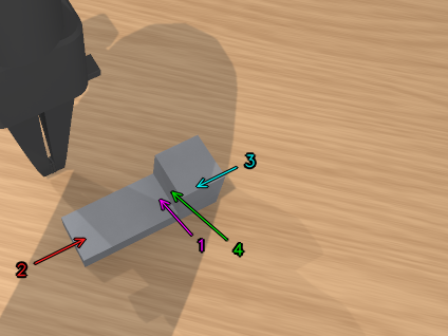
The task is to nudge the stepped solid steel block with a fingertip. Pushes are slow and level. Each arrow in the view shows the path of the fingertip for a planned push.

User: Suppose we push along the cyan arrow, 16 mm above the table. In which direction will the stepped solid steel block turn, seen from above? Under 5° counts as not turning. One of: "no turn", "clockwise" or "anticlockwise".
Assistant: no turn
